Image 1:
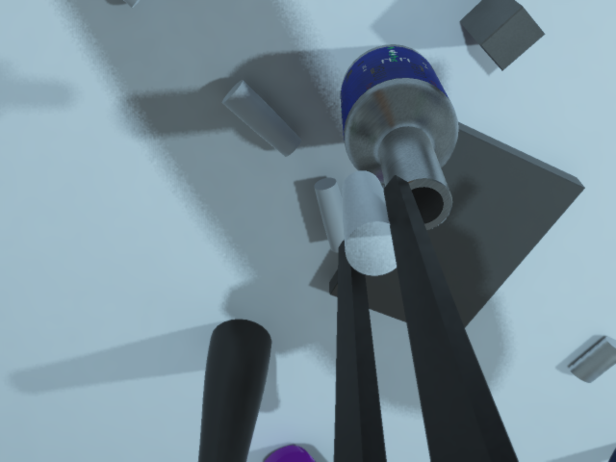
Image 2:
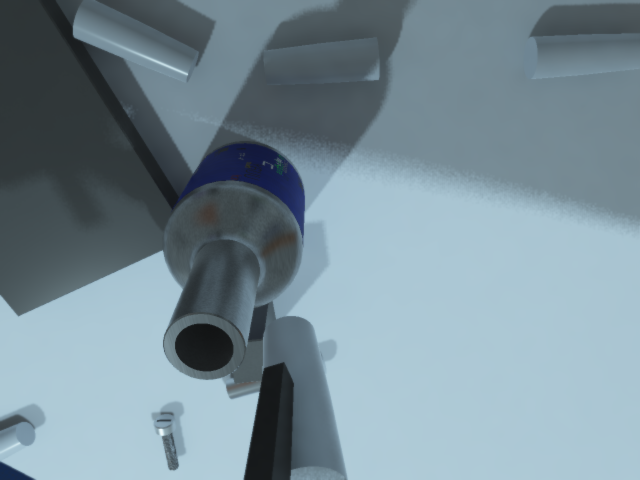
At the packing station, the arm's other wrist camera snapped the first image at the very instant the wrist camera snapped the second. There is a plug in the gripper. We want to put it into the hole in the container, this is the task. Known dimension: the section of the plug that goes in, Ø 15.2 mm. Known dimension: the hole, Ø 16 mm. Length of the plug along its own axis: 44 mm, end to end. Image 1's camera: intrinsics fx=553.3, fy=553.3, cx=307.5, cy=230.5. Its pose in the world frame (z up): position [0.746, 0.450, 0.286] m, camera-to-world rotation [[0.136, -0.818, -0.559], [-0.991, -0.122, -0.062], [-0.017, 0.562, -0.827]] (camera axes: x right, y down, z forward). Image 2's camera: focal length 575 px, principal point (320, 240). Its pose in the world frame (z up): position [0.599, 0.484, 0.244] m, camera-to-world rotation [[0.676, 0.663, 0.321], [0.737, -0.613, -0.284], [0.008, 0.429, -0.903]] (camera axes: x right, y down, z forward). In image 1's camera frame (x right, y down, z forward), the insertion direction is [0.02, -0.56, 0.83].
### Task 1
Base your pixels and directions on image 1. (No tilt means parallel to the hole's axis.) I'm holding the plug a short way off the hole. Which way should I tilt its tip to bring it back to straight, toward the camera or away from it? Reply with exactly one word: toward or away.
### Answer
toward

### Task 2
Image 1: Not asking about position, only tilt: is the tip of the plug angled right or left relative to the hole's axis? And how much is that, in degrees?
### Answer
Left, 3 degrees

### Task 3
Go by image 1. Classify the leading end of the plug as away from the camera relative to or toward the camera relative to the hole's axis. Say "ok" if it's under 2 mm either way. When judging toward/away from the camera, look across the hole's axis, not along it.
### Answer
Toward

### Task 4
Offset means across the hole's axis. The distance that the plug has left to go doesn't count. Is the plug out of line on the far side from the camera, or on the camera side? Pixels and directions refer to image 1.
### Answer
On the camera side, 17.5 mm.

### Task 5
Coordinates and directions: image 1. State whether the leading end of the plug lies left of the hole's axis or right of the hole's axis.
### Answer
Left

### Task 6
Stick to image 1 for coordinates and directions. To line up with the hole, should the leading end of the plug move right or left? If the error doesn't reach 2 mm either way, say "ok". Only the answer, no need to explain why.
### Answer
Right

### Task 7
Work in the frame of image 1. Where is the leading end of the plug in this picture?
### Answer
(361, 189)

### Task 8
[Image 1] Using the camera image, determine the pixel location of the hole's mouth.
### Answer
(421, 206)

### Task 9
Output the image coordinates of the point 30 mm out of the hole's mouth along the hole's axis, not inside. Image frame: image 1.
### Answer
(435, 255)

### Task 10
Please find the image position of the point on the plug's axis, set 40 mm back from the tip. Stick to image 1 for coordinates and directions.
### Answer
(373, 241)

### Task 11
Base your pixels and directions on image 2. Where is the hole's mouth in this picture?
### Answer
(204, 347)

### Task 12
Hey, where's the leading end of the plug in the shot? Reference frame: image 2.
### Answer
(289, 336)

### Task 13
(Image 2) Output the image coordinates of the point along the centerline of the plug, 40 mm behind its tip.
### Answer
(304, 474)

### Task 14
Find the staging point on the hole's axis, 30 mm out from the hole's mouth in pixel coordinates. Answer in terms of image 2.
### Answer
(181, 427)

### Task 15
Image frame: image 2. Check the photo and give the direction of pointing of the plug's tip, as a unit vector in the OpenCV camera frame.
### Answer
[-0.12, -0.52, 0.84]

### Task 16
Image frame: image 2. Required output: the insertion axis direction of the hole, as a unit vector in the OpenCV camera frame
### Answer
[-0.01, -0.43, 0.90]

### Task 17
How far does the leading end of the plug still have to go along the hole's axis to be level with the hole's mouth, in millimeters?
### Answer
9.0 mm

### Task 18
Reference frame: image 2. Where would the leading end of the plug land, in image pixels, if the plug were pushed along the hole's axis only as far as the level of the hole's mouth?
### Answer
(290, 316)

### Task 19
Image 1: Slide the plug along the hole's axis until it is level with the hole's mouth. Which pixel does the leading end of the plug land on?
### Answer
(359, 176)
